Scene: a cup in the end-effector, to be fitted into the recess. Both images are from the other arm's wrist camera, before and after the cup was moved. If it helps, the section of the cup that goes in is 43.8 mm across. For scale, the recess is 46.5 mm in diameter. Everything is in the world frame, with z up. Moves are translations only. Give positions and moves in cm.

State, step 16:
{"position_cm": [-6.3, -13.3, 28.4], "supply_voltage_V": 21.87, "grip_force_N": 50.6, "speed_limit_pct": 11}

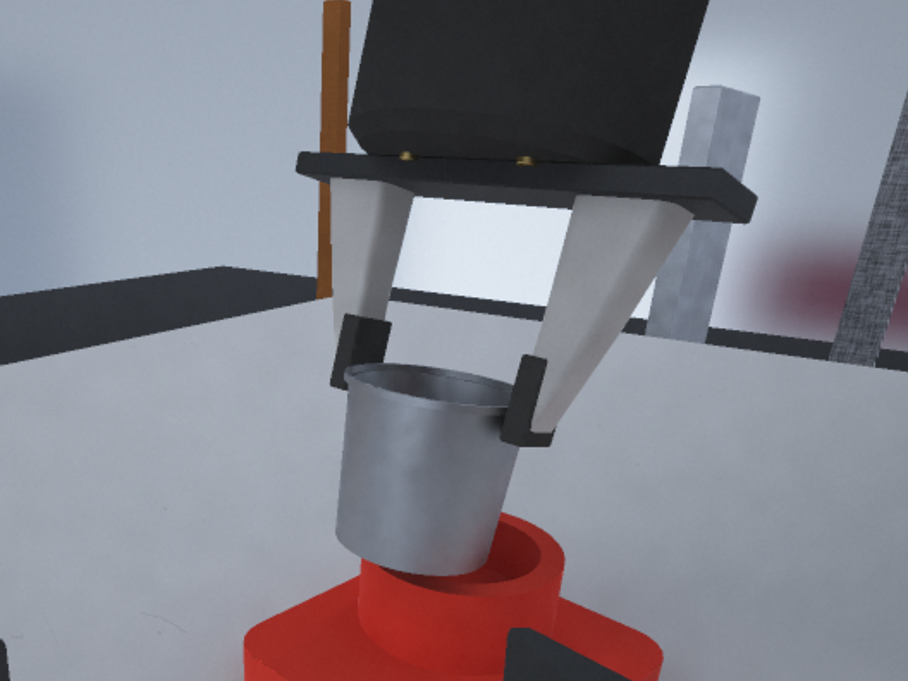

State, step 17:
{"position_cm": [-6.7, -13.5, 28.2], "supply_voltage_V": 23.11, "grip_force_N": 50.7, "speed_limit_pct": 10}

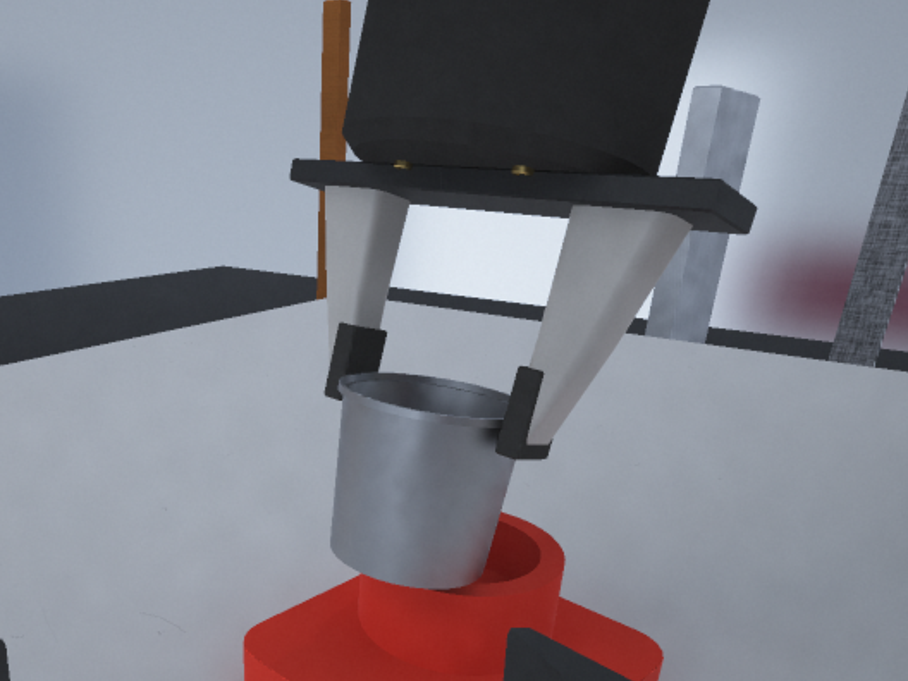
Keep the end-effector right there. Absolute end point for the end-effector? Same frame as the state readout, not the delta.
[-6.7, -13.5, 28.2]
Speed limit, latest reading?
10%
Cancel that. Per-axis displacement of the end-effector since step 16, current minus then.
[-0.4, -0.2, -0.2]
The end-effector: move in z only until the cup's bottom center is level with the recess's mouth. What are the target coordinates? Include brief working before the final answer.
Now at [-6.7, -13.5, 28.2]
Move by [0.0, 0.0, -0.4]
x: -6.7 + 0.0 = -6.7
y: -13.5 + 0.0 = -13.5
z: 28.2 - 0.4 = 27.8
So: [-6.7, -13.5, 27.8]
